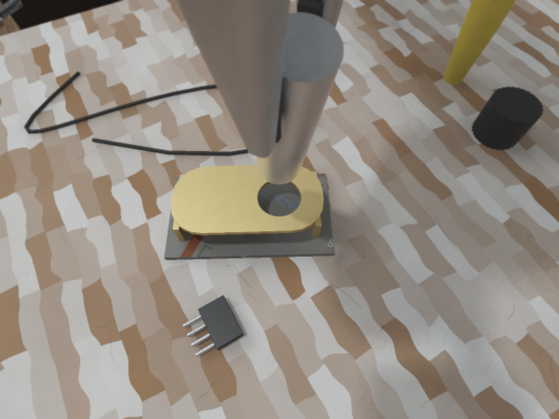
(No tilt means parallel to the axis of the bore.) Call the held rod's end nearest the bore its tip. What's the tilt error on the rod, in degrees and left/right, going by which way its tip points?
5° left
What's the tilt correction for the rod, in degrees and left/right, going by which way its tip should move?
5° right
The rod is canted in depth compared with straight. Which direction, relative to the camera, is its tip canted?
Away from the camera
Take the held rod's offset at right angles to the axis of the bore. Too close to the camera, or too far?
Too close.
